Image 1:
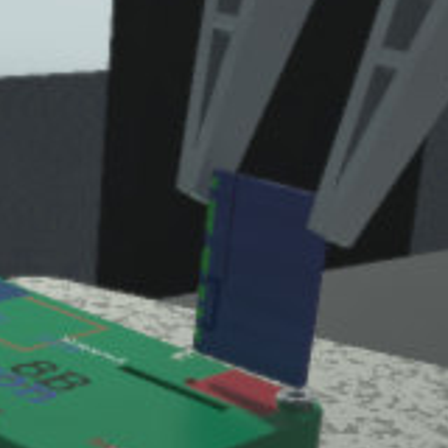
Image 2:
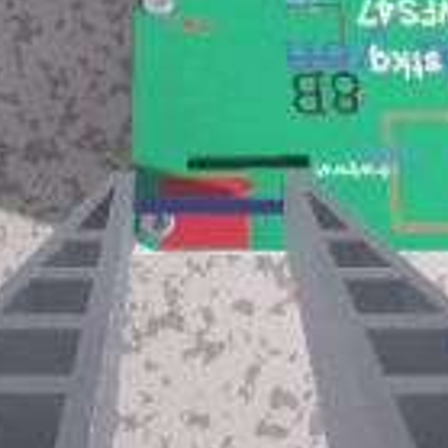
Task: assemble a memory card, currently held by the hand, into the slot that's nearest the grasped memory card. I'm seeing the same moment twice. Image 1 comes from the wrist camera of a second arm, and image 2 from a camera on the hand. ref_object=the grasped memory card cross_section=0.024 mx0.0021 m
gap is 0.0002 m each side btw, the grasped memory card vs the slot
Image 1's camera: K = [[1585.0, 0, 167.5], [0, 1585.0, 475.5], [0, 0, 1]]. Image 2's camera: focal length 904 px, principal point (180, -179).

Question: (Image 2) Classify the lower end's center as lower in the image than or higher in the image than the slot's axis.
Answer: Lower
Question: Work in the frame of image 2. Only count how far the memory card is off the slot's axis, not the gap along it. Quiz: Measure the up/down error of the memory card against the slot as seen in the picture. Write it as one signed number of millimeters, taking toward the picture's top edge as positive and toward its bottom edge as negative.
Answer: -7.9 mm
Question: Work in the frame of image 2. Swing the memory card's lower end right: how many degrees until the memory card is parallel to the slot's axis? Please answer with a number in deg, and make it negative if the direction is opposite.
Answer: 1
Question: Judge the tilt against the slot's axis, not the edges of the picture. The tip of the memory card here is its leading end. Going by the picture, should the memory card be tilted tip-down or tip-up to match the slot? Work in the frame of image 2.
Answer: tip-down
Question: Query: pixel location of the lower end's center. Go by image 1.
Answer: (247, 369)
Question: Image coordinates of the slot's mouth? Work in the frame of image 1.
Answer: (173, 387)
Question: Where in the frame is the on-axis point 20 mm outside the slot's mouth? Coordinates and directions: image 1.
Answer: (182, 275)
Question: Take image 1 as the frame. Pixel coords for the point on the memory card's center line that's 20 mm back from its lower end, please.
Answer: (262, 254)
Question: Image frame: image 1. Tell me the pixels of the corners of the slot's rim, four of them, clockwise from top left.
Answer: (118, 368), (127, 365), (230, 407), (221, 410)
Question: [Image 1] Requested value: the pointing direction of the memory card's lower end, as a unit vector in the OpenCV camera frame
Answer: [-0.10, 0.93, 0.36]
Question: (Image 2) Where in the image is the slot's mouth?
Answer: (248, 161)
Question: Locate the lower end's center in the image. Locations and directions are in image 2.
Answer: (200, 203)
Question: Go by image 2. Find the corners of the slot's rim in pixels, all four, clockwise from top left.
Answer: (187, 155), (308, 155), (309, 167), (187, 168)
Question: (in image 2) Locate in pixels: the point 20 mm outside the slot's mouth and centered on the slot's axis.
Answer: (255, 151)
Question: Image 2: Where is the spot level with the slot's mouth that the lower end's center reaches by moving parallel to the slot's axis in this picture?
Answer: (200, 204)
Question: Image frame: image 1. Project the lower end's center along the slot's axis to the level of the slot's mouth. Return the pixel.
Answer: (245, 394)
